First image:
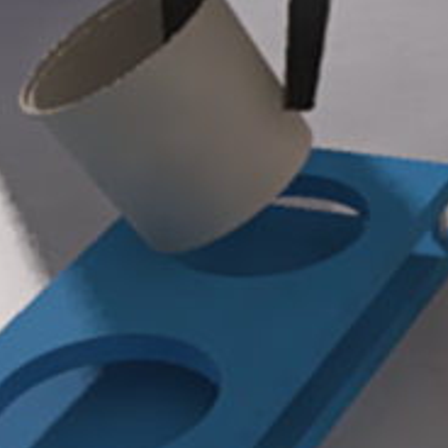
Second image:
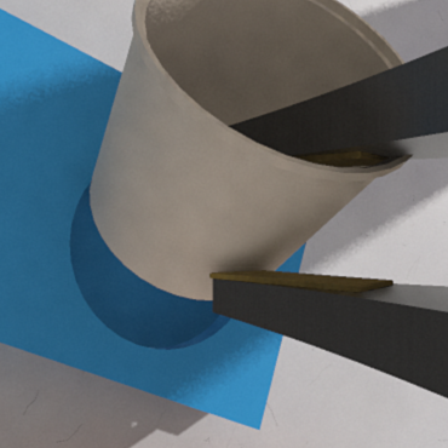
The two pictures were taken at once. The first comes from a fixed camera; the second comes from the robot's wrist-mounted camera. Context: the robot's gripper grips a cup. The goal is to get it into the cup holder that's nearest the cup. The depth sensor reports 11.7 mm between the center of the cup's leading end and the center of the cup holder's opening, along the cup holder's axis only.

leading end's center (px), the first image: (229, 185)
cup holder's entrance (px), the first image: (266, 223)
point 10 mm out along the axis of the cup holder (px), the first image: (261, 190)
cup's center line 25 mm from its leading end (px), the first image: (175, 113)
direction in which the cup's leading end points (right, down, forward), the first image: [0.50, 0.76, 0.41]
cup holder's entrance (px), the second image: (167, 246)
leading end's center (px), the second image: (188, 209)
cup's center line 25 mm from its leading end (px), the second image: (229, 143)
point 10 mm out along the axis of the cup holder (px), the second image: (184, 242)
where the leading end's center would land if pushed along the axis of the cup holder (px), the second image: (169, 216)
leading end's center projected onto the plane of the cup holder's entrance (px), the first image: (235, 224)

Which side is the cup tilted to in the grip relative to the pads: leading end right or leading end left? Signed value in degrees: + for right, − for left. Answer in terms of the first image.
35

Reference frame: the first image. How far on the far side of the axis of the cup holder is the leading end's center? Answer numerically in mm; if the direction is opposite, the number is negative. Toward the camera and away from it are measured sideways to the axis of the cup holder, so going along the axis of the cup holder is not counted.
2.1

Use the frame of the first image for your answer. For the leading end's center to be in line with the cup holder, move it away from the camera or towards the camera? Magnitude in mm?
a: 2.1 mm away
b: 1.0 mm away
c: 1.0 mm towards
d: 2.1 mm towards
d

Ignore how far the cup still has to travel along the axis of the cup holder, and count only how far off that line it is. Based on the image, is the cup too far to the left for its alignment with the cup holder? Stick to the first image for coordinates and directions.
Yes

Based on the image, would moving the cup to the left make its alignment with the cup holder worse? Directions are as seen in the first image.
Yes

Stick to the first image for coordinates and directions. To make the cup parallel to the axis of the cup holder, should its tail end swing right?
yes

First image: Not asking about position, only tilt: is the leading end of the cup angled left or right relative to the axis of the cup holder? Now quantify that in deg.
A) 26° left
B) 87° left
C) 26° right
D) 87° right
C
